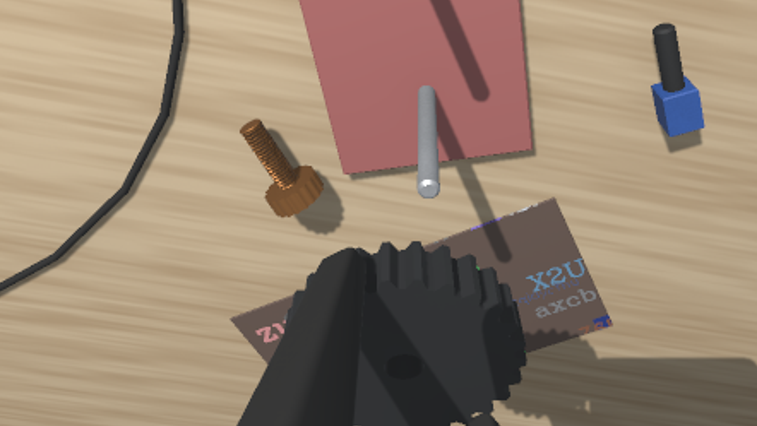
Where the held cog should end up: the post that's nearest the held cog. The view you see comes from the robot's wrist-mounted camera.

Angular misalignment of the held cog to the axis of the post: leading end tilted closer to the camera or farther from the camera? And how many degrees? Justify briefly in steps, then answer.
If it were straight, the held cog would be seen about 47° from end-on
It's seen about 51° from end-on
Its tail end leans 51 - 47 = 4° farther from the camera, so its leading end points closer to the camera
Final answer: closer, 4°

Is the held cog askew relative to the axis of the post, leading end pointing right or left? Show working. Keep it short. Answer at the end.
Leading end at (403, 326)
10 mm back along its center line: (404, 375)
If it were straight, that would be at (401, 373)
The difference has a component of 2.3 px right
At about 6.0 px/mm, that's 2.3 / 6.0 = 0.4 mm
Its tail end leans asin(0.4 / 10) = 2° that way, so its leading end points left
Final answer: left

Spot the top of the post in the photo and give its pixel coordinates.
(428, 191)

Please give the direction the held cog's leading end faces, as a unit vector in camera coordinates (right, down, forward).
[-0.03, -0.51, 0.86]

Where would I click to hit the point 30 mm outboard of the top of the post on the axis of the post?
(430, 278)

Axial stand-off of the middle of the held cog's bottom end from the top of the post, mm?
41.8 mm

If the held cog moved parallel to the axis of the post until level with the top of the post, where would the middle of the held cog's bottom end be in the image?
(407, 192)
